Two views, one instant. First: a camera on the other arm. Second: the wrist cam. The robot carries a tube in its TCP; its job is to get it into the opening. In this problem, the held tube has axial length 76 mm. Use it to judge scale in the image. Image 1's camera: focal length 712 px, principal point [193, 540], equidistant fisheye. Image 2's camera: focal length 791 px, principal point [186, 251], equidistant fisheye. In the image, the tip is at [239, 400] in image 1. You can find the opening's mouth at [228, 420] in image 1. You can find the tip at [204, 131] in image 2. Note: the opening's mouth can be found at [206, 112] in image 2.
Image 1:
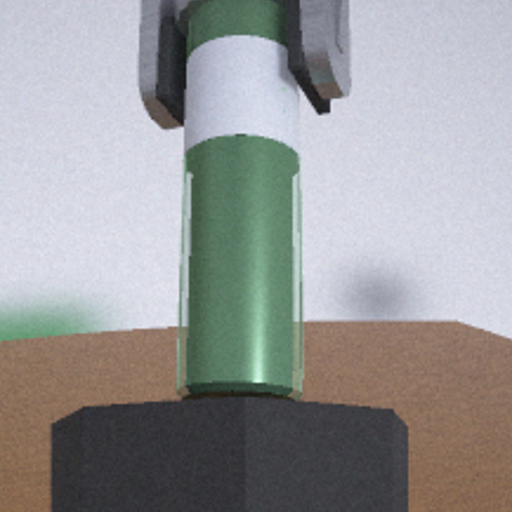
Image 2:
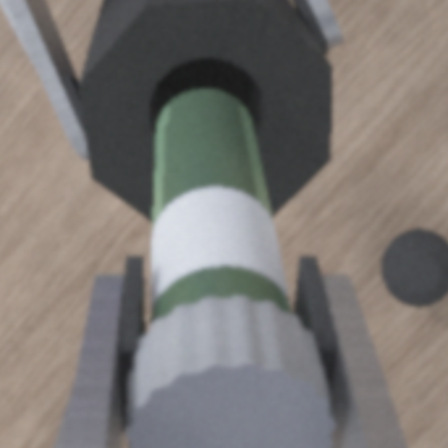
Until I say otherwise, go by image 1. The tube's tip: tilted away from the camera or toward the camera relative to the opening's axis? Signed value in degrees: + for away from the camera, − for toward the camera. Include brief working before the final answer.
Tip at [239, 400]
50 mm back along its center line: [242, 96]
If it were straight, that would be at [234, 92]
The difference has a component of 4.0 px away from the camera
At about 3.25 px/mm, that's 4.0 / 3.25 = 1.2 mm
Its tail end leans asin(1.2 / 50) = 1° that way, so its tip points toward the camera
Answer: -1

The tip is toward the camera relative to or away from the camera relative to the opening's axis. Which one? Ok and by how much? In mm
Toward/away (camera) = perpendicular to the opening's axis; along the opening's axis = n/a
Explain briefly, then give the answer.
Image 1: tip at [239, 400], opening at [228, 420]
Image 2: tip at [204, 131], opening at [206, 112]
Let g be the gap along the axis, d the offset away from image 1's camera, and s the offset to the right in image 1
s ≈ 1.5 mm
In image 1 it looks 2.9 mm out along the axis: 0.99 g - 0.11 d = 2.9
In image 2 it looks 3.3 mm out along the axis: 0.37 g + 0.9 d + 0.24 s = 3.3
Solving: g = 3.1 mm, d = 2.0 mm
Answer: 2.0 mm away

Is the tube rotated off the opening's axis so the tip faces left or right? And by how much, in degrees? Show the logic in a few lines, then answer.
Tip at [239, 400]
50 mm back along its center line: [242, 96]
If it were straight, that would be at [234, 92]
The difference has a component of 7.8 px right
At about 6.45 px/mm, that's 7.8 / 6.45 = 1.2 mm
Its tail end leans asin(1.2 / 50) = 1° that way, so its tip points left
Answer: 1 degree left

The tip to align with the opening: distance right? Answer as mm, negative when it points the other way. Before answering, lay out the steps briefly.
Tip at [239, 400], opening at [228, 420]
Gap along the axis ≈ 3.1 mm
Pushed straight in, it lands at [239, 422]
Its miss has a component of 10.7 px right
Scale that way ≈ 7.28 px/mm
Offset = 10.7 / 7.28 = 1.5 mm
Answer: -1.5
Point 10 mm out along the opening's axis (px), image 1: [228, 349]
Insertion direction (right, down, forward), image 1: [0.00, 1.00, 0.06]
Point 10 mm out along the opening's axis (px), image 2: [209, 133]
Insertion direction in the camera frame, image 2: [-0.03, -0.53, 0.85]
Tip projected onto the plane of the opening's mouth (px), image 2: [203, 124]

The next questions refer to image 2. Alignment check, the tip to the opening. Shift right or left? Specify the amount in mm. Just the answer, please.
0.9 mm right

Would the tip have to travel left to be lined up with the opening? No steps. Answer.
No

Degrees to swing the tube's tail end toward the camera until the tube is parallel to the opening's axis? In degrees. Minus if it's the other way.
2

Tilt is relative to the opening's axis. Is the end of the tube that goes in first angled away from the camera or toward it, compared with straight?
toward
